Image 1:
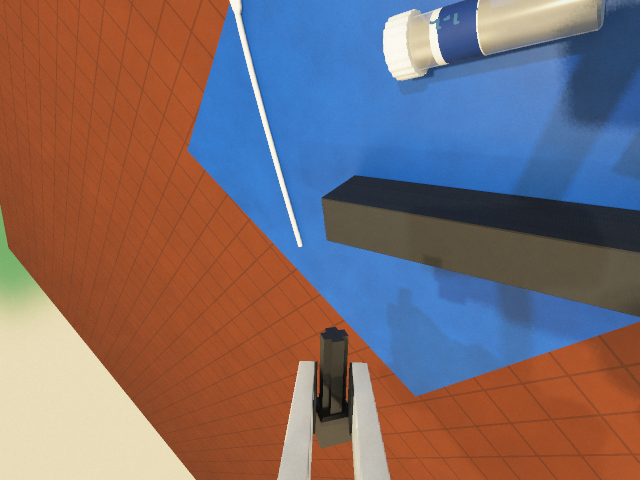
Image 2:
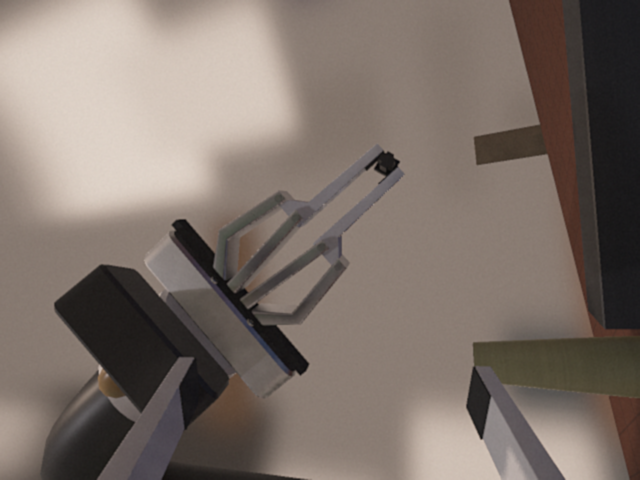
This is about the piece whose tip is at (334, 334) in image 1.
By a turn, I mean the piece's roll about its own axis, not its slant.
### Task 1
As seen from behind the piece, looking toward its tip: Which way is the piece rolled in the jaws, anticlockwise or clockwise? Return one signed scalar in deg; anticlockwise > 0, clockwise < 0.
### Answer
-19

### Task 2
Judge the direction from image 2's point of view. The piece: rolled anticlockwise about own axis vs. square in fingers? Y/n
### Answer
yes

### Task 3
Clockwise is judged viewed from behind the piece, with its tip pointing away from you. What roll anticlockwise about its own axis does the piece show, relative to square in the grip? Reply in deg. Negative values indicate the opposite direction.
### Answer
-19

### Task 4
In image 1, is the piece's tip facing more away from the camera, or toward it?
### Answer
toward

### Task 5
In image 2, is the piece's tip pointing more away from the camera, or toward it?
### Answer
toward
